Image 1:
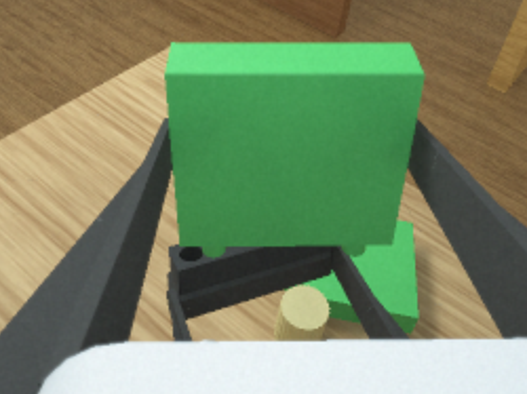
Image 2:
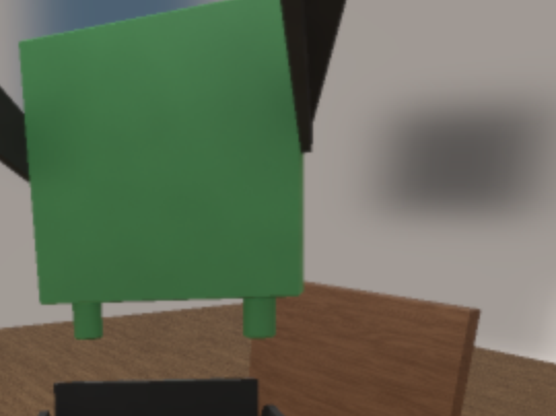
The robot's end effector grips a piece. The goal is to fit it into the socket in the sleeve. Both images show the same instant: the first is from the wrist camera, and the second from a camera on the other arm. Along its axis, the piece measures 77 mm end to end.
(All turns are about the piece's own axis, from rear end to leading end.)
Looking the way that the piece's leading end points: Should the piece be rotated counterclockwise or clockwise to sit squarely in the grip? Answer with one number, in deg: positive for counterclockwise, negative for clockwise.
0
